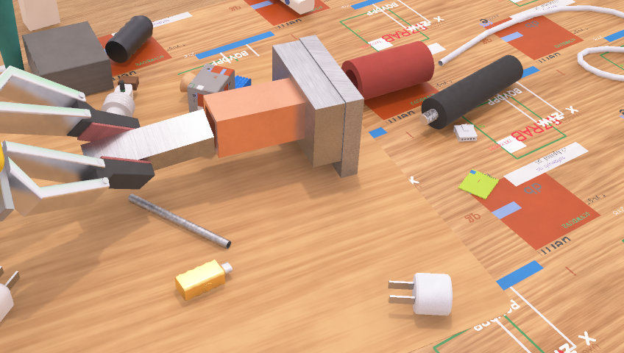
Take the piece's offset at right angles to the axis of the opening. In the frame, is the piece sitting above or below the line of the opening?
Below
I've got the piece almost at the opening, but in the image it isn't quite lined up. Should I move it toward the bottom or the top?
top
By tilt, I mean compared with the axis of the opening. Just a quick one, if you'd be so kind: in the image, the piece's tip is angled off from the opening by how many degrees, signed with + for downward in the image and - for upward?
-4°
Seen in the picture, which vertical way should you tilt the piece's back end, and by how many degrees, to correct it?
Up, 4°
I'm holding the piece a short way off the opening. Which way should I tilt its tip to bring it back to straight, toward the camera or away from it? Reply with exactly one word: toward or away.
away
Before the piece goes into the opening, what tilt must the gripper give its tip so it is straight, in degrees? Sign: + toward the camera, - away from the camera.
-4°
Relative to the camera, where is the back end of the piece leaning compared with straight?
Away from the camera
